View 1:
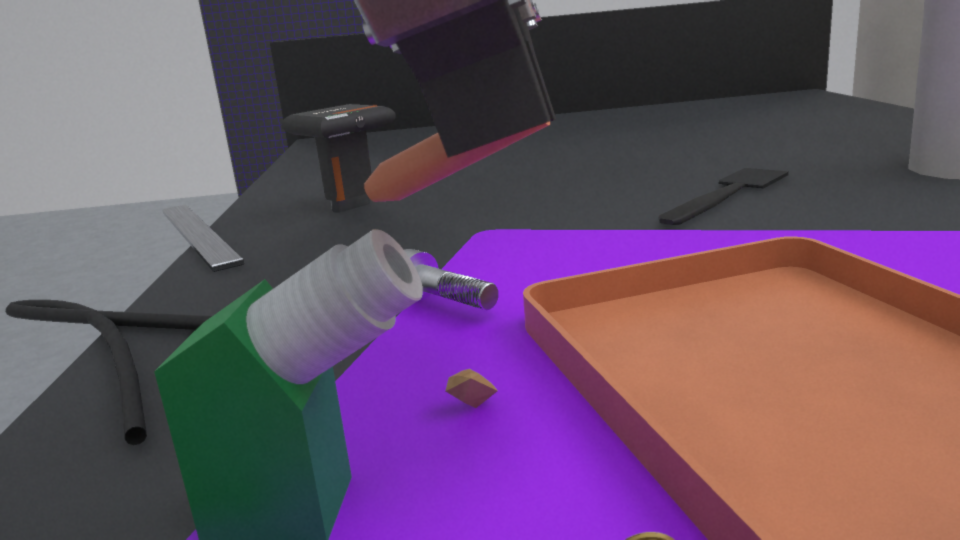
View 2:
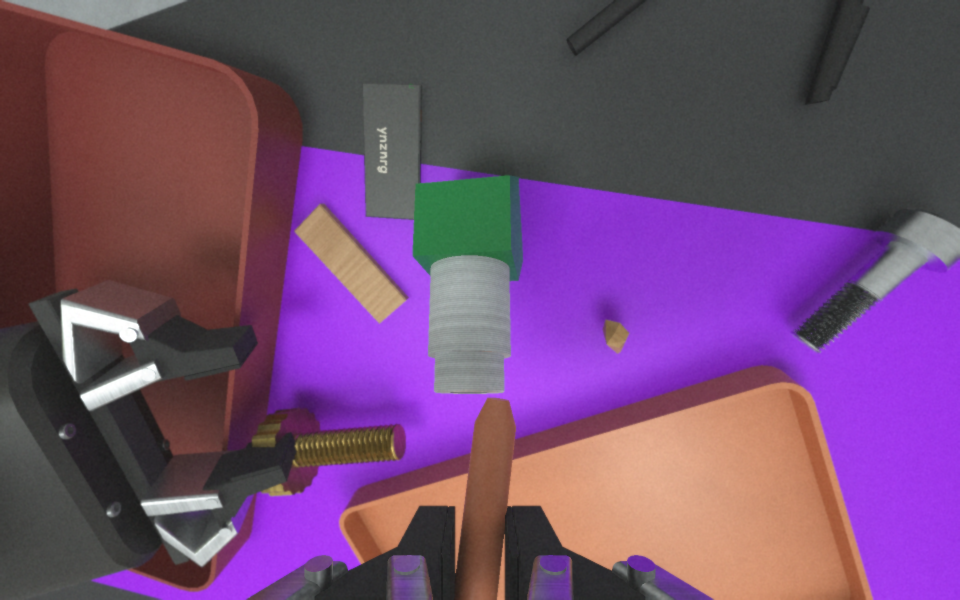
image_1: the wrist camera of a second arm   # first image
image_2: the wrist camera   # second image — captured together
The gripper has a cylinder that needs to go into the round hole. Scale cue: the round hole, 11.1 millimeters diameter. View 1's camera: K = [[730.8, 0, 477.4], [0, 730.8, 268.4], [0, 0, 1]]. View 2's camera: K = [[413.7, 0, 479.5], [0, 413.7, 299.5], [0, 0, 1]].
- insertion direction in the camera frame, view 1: [-0.81, 0.53, 0.25]
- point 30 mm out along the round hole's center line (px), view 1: (502,193)
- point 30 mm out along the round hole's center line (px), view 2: (468,509)
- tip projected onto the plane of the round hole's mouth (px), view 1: (363,196)
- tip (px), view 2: (498,399)
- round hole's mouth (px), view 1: (398,263)
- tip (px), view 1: (371,191)
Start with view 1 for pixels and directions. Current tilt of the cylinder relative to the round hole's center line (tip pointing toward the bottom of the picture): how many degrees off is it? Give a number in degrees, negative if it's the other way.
-8
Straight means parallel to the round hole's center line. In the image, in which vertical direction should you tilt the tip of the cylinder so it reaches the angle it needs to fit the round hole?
Down
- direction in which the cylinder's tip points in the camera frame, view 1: [-0.86, 0.38, 0.35]
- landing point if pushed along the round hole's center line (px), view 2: (498,389)
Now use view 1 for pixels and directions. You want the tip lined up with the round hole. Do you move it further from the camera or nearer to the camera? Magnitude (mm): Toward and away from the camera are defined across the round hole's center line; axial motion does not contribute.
8 mm nearer
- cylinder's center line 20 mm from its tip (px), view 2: (488,486)
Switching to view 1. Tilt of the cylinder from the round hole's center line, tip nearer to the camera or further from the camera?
further
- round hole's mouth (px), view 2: (469,392)
